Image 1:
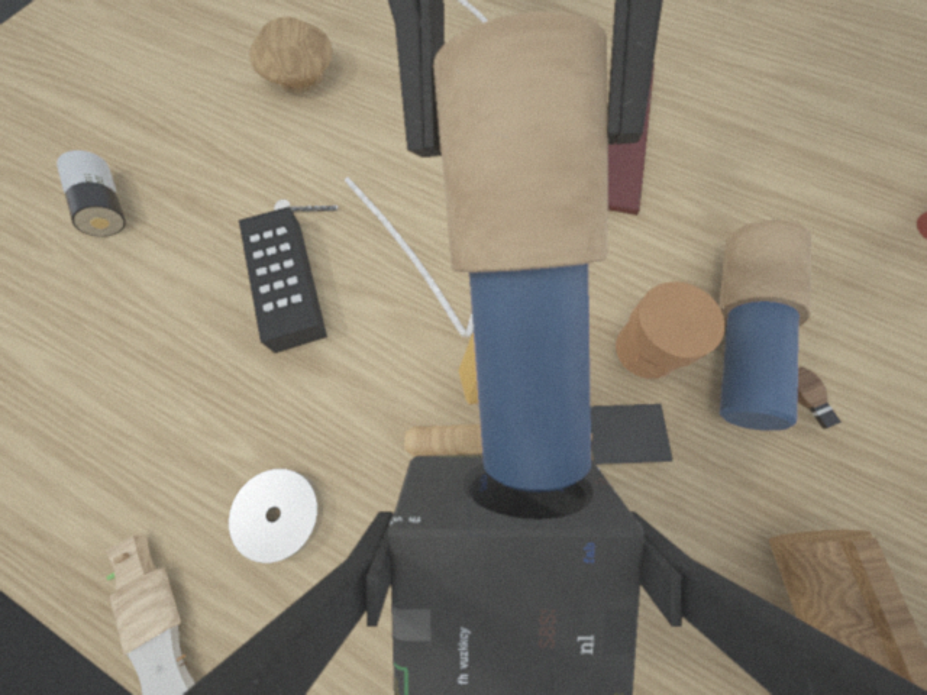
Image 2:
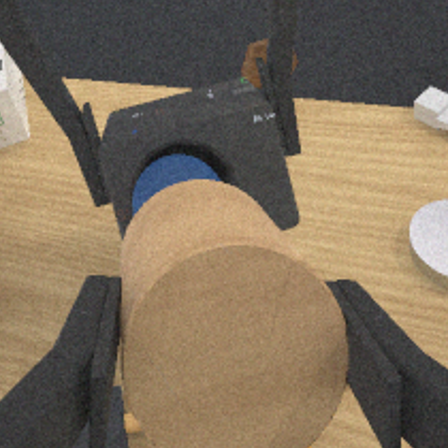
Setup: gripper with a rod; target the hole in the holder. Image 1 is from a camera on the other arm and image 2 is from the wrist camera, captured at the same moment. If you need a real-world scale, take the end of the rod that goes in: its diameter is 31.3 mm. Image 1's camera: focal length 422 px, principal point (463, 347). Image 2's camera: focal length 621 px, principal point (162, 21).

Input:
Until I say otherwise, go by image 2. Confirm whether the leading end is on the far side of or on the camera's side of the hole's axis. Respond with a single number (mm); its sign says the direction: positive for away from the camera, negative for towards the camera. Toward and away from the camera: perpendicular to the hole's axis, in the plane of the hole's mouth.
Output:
-0.4

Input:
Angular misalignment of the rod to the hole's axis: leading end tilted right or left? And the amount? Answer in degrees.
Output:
Left, 4°

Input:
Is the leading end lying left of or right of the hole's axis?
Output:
Left

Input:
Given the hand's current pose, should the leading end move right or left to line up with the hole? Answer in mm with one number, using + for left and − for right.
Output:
-2.7

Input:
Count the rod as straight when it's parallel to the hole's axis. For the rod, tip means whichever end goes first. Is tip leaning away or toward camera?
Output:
away
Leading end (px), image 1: (536, 465)
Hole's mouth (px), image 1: (526, 484)
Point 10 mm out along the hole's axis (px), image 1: (527, 452)
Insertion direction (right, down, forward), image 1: [0.00, 0.99, 0.15]
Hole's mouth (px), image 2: (184, 192)
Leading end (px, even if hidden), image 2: (177, 198)
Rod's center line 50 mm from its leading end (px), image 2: (195, 247)
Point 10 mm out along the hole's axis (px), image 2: (186, 203)
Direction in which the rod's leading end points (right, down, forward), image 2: [-0.07, 0.03, 1.00]
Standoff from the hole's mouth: 6.2 mm
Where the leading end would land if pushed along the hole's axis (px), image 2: (177, 192)
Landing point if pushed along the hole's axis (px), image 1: (535, 485)
